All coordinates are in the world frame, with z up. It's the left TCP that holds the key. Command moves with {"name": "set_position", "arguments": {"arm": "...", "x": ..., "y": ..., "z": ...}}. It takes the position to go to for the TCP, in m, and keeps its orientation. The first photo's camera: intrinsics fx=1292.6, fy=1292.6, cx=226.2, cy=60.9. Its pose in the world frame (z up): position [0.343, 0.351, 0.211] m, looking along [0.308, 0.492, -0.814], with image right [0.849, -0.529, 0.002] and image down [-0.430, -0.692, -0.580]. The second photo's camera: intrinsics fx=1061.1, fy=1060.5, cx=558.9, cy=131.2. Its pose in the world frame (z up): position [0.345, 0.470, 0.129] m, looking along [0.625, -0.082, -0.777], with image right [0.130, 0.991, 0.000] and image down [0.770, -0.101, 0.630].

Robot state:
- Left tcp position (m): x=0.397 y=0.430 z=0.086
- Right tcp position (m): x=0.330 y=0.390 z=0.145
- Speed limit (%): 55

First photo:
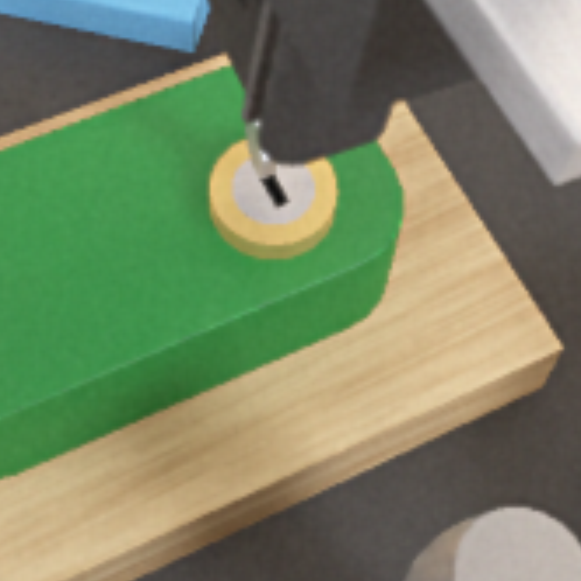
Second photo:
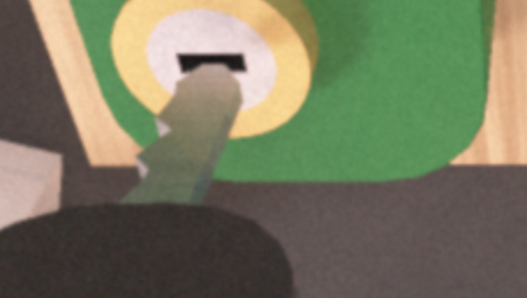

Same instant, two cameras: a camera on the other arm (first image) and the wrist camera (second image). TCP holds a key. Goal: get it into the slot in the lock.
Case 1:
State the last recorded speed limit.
55%
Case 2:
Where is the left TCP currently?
x=0.397 y=0.430 z=0.086
